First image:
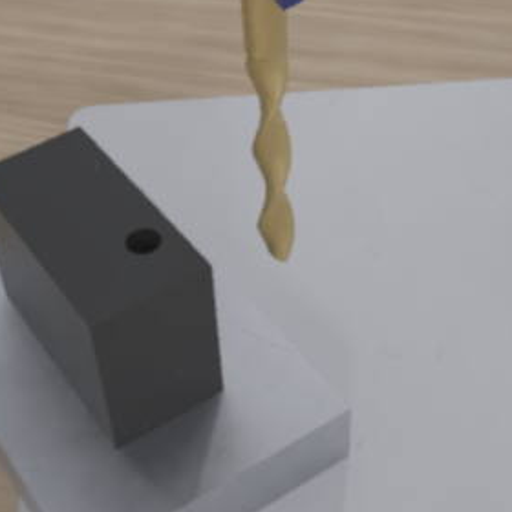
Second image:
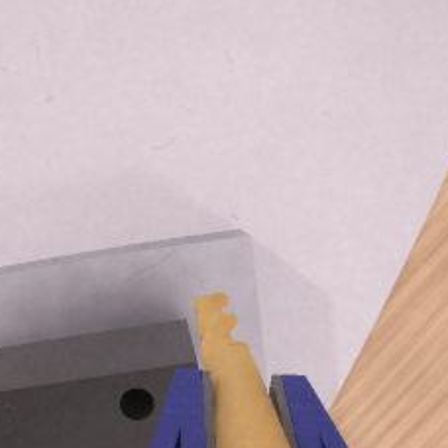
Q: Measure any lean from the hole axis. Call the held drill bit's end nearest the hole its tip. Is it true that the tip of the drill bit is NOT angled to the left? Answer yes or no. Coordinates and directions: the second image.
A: yes

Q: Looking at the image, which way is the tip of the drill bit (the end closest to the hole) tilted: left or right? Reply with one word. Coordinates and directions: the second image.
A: right

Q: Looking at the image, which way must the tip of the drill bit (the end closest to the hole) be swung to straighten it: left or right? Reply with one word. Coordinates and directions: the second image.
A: left

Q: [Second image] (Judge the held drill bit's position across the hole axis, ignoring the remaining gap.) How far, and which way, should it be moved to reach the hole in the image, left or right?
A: 25.3 mm left

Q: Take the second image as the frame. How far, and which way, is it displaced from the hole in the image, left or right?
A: 25.3 mm right

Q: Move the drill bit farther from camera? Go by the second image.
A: Yes

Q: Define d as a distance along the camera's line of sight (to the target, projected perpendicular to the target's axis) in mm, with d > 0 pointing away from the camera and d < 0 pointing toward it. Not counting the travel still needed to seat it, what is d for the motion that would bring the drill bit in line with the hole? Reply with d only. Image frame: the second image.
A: 27.4
